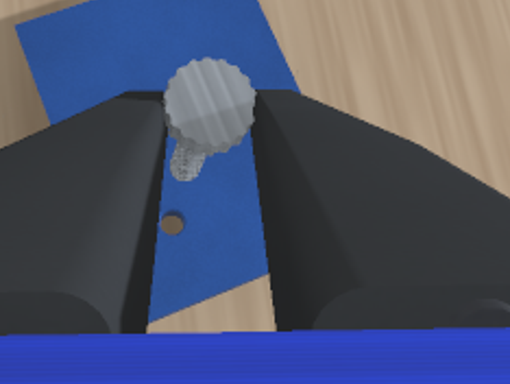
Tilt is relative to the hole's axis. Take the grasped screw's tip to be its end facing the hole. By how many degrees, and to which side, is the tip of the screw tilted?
3.2° to the left
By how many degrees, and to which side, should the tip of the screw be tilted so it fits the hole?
3.2° to the right
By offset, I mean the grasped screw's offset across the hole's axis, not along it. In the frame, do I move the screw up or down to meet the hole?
up
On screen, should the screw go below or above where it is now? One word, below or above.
above
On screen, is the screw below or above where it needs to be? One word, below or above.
below
